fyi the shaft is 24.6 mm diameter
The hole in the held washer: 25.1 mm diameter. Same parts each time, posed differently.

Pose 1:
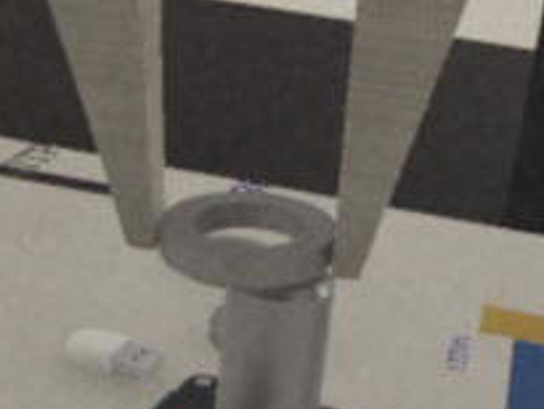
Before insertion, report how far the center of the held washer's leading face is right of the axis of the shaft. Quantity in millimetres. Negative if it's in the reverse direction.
-8
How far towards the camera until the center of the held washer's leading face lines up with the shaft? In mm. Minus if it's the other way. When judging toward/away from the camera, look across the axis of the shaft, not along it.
-1
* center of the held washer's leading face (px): [247, 250]

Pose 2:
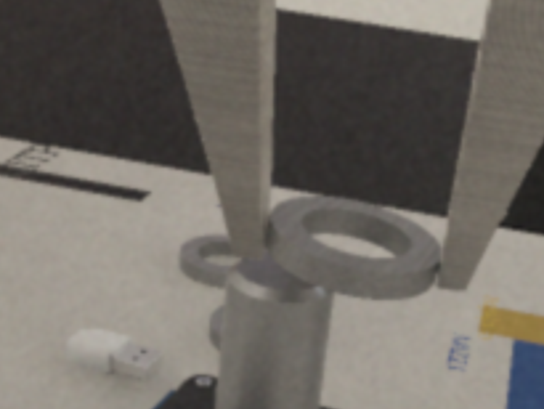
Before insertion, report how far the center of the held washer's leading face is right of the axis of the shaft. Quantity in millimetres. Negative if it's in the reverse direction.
15
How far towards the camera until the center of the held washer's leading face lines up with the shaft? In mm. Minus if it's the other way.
-1
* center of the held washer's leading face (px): [350, 258]

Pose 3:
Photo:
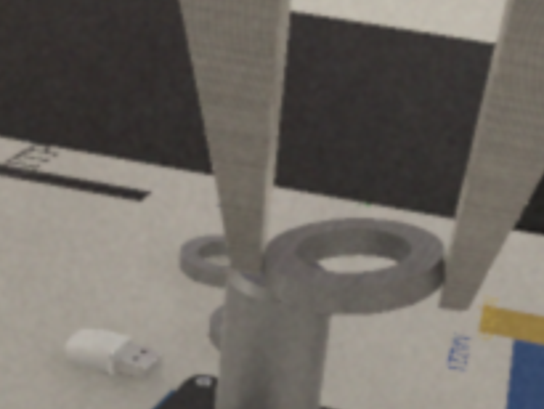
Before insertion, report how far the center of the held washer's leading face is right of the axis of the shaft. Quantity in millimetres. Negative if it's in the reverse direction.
16
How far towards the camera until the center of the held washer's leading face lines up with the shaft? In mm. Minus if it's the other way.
-9
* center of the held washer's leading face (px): [354, 277]

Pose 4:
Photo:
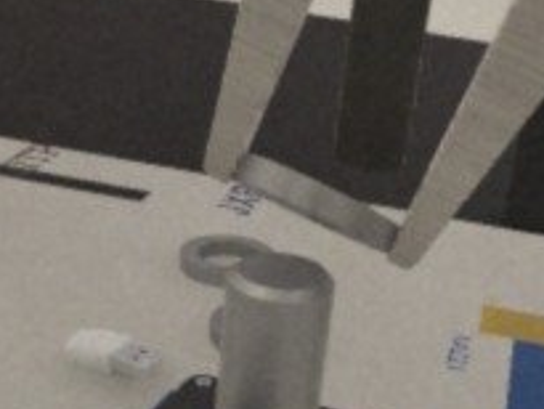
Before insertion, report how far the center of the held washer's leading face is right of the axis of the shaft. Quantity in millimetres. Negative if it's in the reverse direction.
5
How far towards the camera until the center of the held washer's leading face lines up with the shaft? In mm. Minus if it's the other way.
5
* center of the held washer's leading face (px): [309, 217]

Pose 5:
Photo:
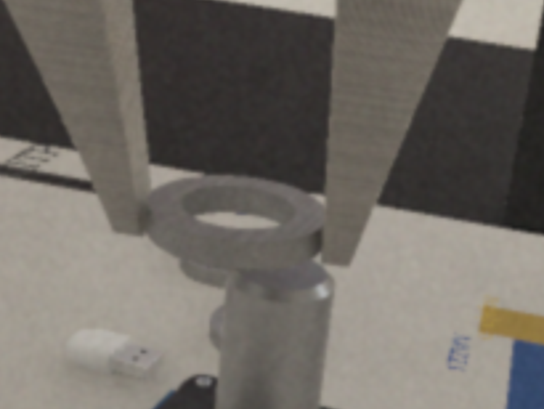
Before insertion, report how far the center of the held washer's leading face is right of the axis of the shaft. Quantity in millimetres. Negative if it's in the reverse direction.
-11
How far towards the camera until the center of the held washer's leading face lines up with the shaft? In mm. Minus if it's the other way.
-3
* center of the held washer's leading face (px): [236, 234]

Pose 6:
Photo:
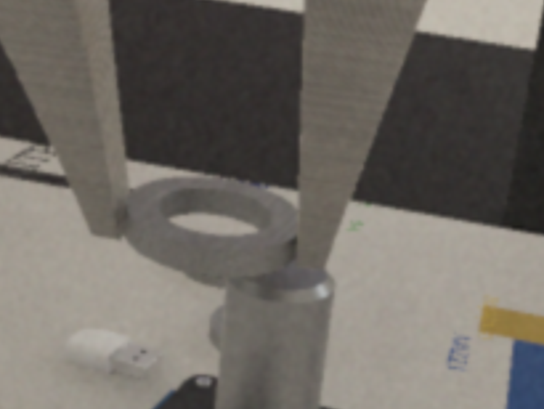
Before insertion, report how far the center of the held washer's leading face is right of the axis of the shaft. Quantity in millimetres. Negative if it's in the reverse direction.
-16
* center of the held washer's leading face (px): [212, 237]

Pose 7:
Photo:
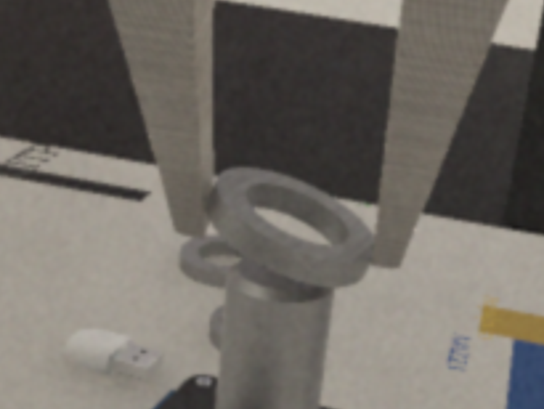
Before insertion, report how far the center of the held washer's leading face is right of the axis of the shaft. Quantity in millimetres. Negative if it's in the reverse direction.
0
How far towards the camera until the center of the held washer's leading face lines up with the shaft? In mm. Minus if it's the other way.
3
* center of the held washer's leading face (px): [286, 237]

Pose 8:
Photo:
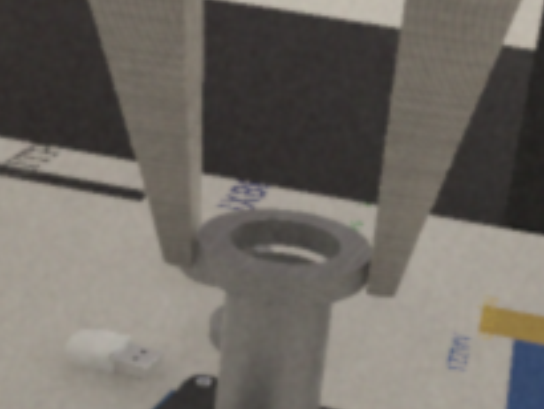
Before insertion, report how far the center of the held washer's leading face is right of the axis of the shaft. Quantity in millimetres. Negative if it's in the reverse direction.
0
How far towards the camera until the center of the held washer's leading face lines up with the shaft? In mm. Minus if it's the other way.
0
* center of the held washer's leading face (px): [282, 267]
